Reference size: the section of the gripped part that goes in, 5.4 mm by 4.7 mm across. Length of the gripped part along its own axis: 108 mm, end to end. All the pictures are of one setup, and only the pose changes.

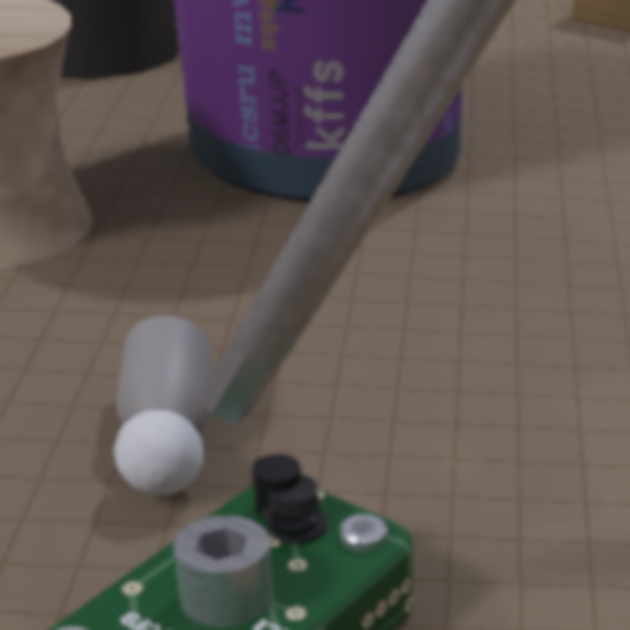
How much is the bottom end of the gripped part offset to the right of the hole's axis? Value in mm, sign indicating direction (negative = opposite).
+1.7
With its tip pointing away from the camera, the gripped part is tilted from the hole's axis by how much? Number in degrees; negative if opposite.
+22
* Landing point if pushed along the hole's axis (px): [237, 530]
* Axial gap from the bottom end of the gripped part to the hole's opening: 16.0 mm

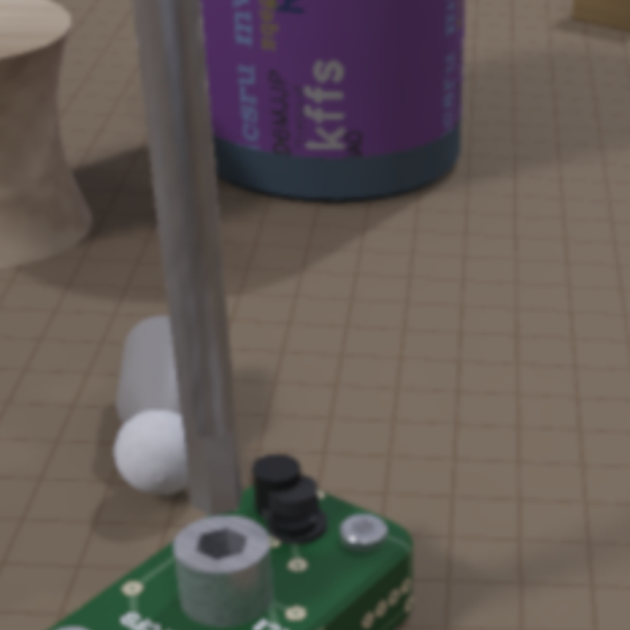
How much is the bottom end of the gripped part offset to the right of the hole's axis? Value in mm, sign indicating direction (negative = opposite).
0.0
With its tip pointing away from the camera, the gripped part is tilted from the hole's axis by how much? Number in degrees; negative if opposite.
0
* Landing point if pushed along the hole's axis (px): [221, 543]
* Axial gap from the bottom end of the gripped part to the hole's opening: 5.3 mm

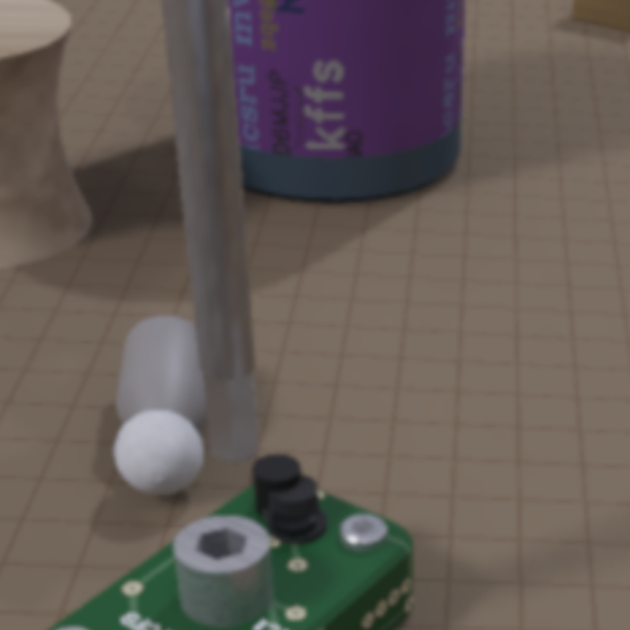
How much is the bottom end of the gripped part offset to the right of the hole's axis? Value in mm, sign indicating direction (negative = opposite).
+2.3
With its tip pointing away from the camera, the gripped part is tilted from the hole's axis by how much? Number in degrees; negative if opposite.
0
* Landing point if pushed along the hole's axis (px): [242, 536]
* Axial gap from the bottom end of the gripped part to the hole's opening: 11.1 mm

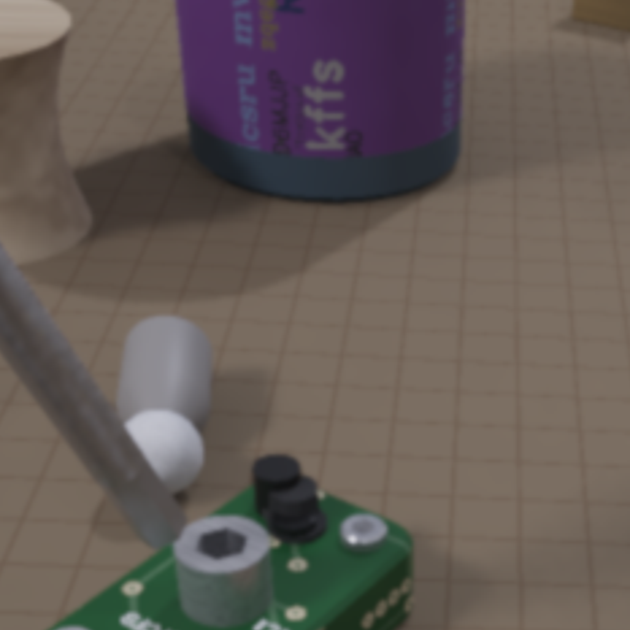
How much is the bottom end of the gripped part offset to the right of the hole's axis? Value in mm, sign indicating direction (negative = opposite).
-5.5
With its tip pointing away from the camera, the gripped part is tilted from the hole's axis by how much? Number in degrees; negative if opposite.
+7
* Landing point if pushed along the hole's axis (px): [169, 560]
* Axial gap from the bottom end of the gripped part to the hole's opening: 3.8 mm

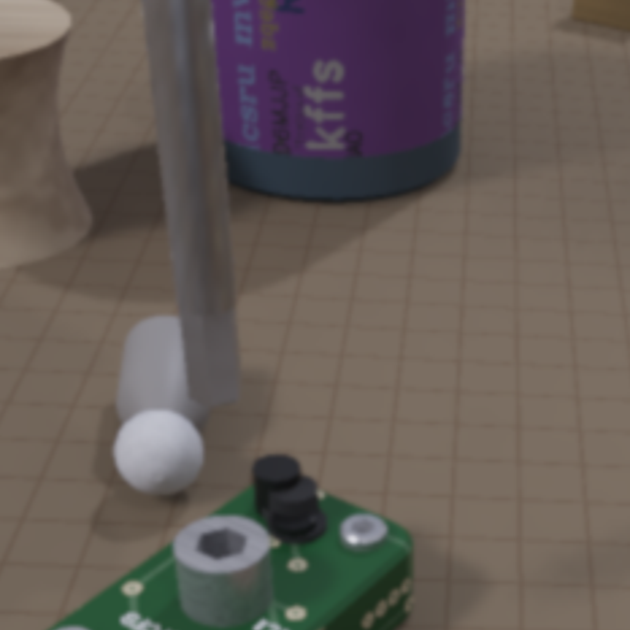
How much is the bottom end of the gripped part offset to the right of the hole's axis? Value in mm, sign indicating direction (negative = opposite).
+0.9
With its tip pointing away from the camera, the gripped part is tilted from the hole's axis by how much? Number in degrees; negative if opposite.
0
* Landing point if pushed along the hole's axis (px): [232, 558]
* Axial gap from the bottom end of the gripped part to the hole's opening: 20.1 mm

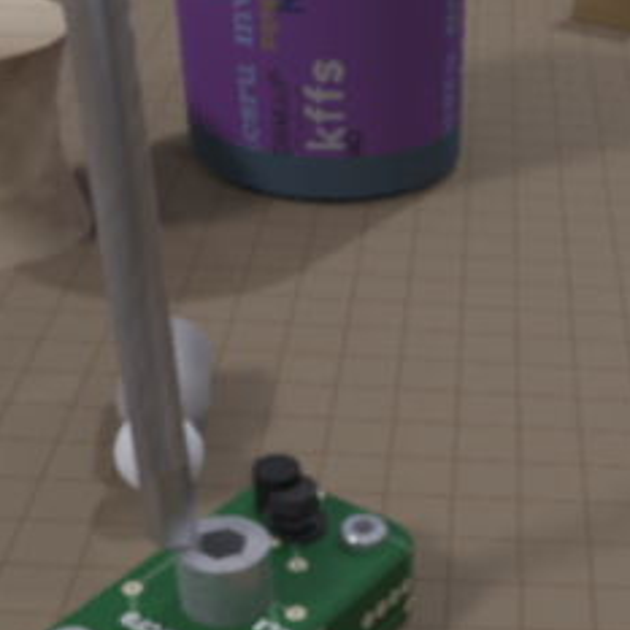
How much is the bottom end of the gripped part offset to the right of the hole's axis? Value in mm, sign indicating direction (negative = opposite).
-4.9
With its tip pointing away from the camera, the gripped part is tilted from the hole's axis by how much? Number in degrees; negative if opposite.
0
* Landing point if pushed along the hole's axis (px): [173, 539]
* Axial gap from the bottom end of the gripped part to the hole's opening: 0.4 mm

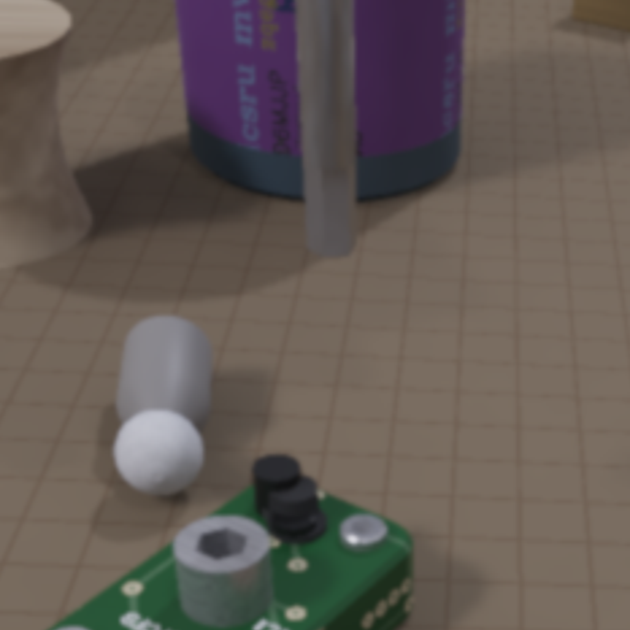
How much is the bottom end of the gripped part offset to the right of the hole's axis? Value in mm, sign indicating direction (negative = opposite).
+13.6
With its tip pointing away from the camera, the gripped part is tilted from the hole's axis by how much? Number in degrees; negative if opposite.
0
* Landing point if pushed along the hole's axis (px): [338, 445]
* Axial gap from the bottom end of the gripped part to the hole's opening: 25.1 mm

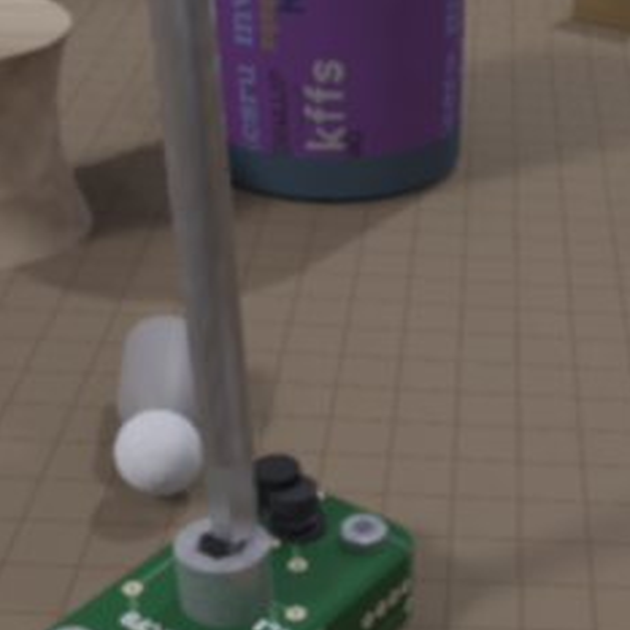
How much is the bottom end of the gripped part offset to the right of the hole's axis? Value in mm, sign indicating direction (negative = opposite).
+1.6
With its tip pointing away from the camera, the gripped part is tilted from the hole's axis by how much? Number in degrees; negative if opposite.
-1
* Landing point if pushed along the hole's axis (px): [236, 532]
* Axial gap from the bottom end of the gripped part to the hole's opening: 0.2 mm
